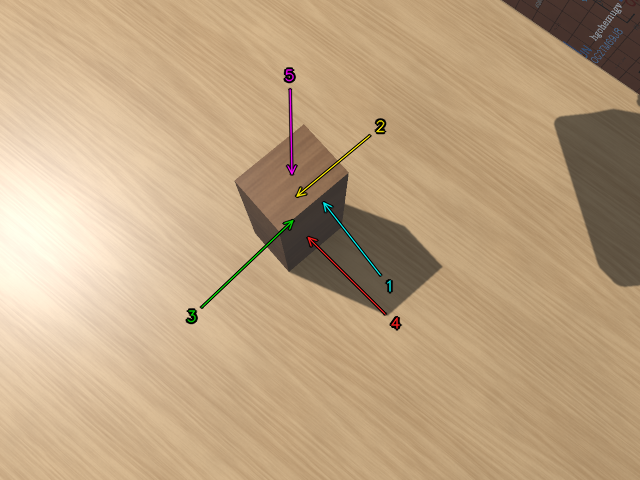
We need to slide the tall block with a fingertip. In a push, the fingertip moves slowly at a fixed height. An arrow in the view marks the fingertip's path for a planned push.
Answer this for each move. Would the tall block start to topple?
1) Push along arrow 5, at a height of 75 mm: Yes
